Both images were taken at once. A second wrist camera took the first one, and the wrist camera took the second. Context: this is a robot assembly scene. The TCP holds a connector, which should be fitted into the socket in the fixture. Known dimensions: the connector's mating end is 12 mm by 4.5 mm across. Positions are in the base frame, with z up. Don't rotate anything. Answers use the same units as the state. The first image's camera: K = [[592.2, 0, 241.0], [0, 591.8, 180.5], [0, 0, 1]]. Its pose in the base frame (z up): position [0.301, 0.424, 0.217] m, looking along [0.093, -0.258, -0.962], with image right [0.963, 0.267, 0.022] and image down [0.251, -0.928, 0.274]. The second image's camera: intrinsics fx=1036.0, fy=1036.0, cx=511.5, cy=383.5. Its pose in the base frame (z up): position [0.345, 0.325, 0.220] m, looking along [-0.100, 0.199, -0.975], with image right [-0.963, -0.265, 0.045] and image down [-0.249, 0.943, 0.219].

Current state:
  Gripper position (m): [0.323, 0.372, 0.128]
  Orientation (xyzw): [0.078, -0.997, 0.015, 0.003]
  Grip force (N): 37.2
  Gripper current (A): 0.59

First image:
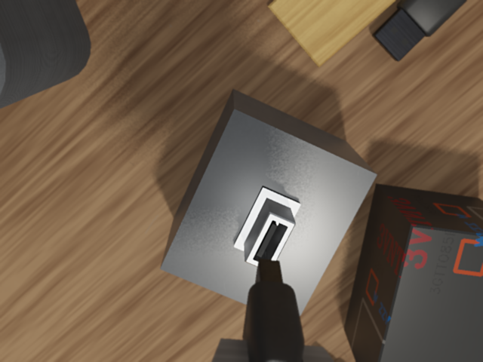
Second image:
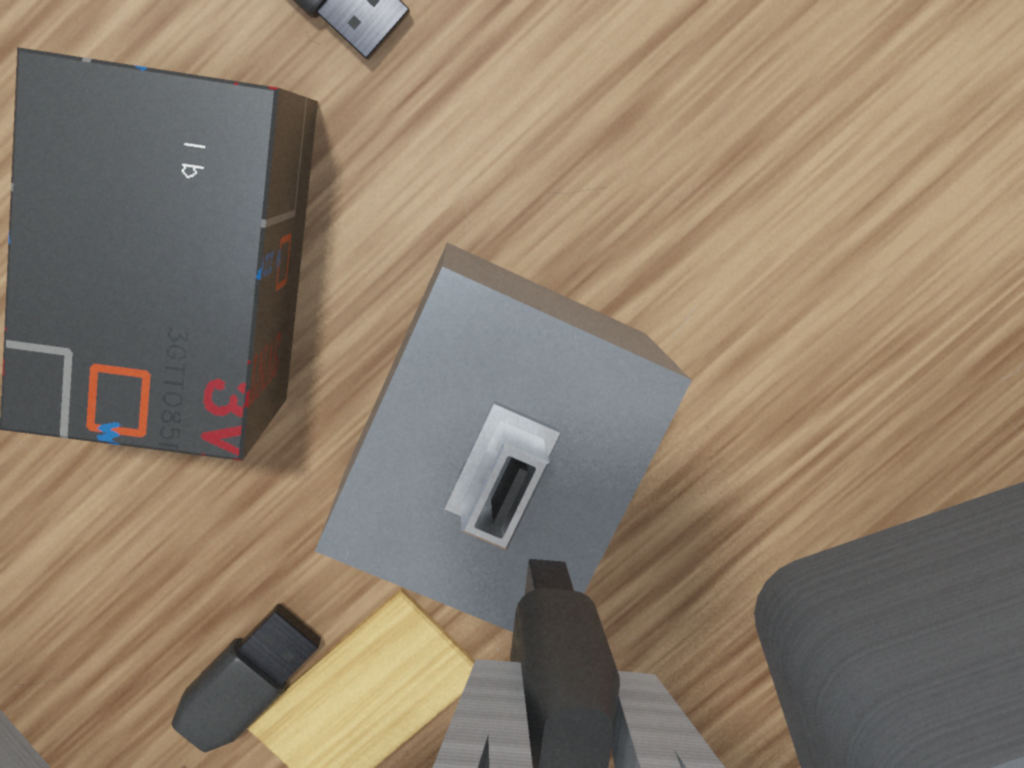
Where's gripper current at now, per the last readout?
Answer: 0.59 A
